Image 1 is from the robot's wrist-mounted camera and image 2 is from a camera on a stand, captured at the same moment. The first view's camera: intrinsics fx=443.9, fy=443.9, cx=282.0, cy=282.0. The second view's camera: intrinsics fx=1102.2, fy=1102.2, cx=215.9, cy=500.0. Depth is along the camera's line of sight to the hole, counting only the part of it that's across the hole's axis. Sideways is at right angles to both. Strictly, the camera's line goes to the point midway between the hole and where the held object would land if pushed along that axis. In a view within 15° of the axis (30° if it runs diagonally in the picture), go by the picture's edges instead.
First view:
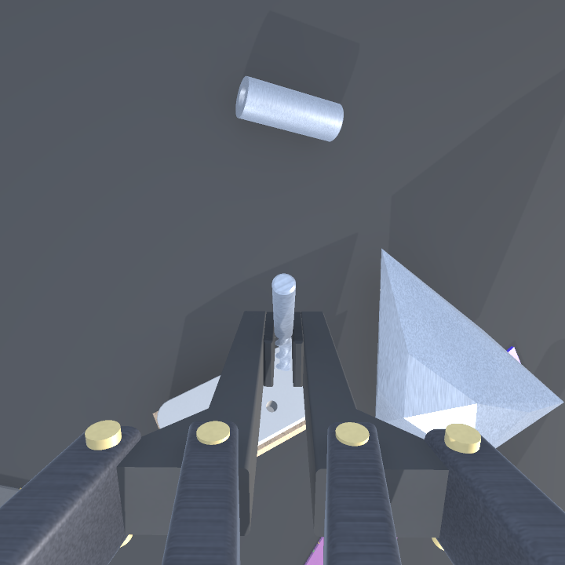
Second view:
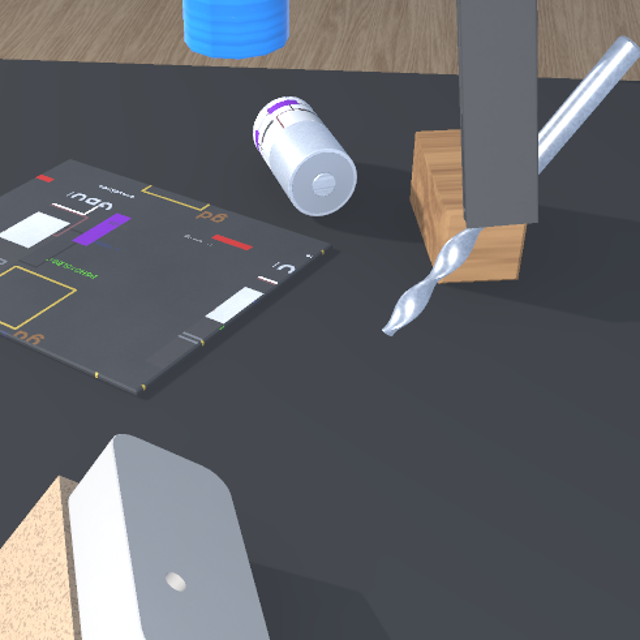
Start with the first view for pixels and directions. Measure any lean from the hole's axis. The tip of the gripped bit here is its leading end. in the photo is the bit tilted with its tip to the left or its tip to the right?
right
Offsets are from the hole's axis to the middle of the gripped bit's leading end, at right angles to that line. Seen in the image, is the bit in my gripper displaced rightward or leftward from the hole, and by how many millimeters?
Leftward, 2.8 mm
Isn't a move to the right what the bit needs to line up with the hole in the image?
Yes
